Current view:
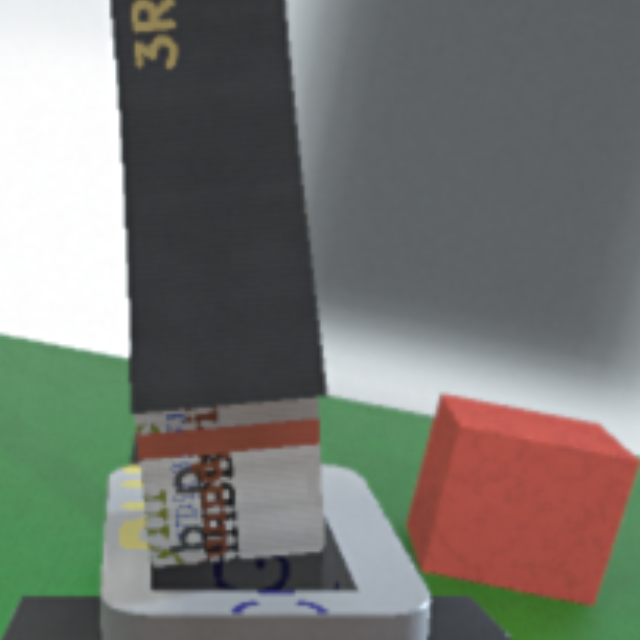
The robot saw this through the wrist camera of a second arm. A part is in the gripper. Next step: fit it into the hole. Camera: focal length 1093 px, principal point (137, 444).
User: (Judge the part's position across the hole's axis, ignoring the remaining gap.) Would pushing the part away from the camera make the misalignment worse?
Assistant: Yes

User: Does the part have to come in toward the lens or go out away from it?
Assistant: in

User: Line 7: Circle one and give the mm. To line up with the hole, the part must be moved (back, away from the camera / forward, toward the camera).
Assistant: Forward, toward the camera, 3 mm

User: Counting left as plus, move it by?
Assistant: -1 mm

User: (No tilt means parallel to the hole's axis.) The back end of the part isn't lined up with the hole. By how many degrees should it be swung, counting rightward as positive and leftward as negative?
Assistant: +6°
